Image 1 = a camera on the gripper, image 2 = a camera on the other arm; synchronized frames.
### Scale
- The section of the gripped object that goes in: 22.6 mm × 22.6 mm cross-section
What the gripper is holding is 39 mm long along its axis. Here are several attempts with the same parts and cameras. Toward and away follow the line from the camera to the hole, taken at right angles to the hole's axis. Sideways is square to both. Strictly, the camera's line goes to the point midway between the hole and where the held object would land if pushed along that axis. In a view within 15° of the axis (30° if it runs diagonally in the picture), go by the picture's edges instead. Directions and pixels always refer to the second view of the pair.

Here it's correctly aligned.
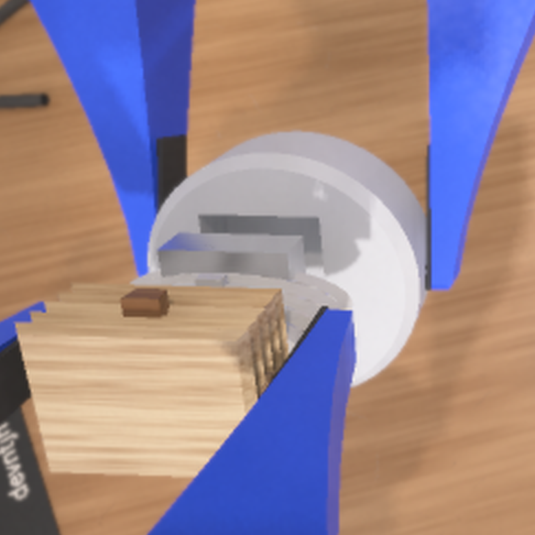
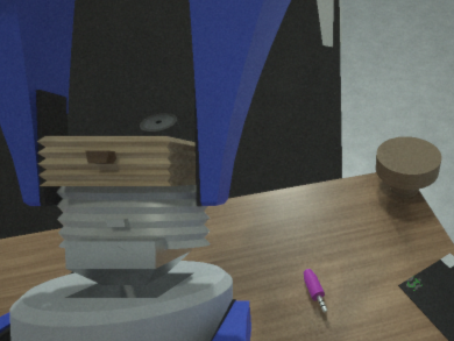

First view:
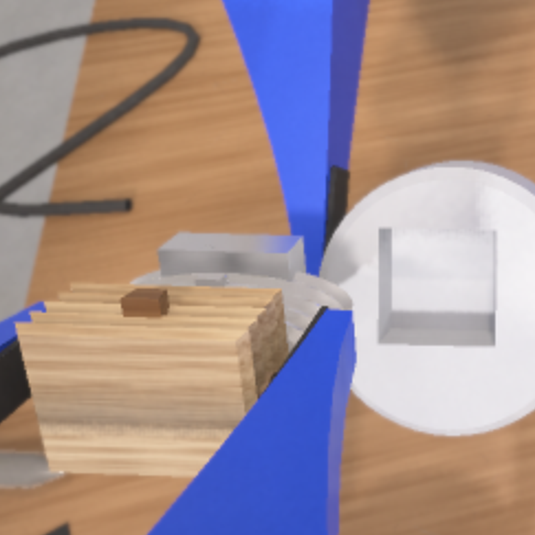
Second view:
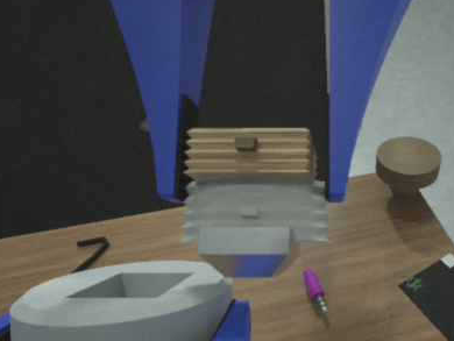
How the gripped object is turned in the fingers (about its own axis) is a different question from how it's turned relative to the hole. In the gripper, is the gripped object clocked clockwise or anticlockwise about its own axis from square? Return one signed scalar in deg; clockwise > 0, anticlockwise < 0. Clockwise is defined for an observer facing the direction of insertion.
0

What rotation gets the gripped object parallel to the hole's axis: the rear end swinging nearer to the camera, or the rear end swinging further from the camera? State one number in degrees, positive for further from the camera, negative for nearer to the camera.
-13

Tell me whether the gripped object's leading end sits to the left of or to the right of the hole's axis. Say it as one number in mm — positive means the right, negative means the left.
30.2

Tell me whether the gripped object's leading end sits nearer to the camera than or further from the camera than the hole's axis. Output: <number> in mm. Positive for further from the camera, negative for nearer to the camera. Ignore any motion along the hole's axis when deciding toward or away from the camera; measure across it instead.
-15.1

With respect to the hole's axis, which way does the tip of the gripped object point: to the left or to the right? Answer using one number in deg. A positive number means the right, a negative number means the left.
-5

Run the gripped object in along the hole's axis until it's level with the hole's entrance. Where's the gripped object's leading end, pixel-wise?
[253, 286]
